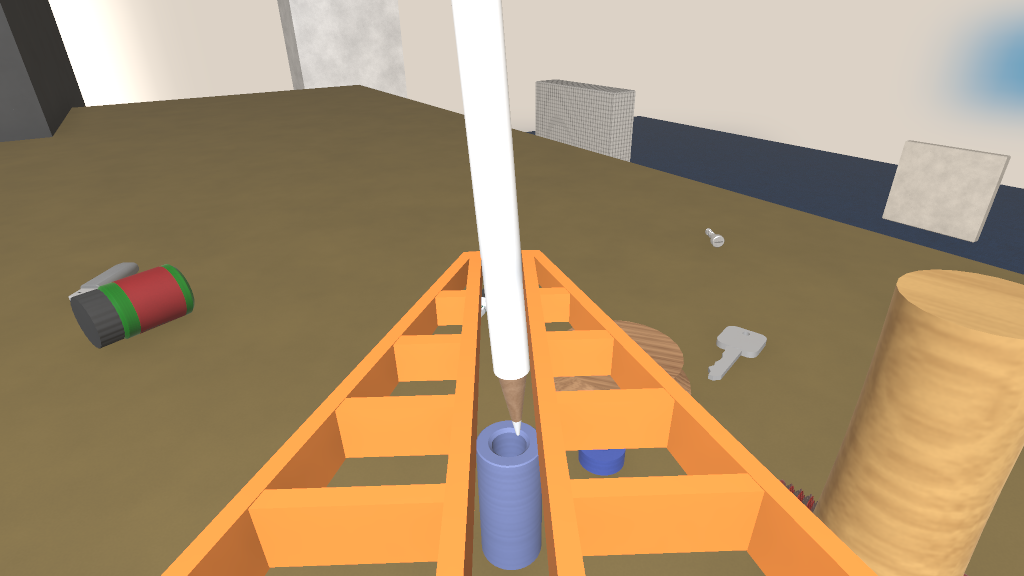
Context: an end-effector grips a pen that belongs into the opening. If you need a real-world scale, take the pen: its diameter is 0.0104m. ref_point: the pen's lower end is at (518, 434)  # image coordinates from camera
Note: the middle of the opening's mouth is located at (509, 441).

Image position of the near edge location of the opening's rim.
(509, 454)

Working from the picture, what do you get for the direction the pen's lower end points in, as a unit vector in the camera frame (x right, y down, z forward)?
[0.08, 0.88, 0.46]

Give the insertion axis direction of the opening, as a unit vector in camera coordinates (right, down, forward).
[0.02, 0.89, 0.45]

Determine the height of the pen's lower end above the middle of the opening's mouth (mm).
5 mm

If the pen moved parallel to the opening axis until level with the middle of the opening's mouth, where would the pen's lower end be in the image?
(518, 446)

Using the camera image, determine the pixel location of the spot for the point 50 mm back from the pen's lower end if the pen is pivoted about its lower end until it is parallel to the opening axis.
(515, 288)

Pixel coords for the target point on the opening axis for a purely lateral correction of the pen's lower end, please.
(508, 430)

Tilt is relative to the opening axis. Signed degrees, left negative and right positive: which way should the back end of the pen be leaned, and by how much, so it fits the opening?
+4°

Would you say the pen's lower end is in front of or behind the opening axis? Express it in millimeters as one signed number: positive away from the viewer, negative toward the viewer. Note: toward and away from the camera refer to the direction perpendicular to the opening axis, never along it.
-2

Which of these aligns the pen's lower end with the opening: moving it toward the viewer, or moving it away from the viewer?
away

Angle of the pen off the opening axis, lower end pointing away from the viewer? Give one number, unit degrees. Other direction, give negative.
1

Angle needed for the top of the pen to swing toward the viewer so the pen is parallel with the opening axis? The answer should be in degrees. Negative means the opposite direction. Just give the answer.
-1

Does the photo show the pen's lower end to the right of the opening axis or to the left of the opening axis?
right

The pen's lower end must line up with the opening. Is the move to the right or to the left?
left

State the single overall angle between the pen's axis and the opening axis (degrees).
4 degrees
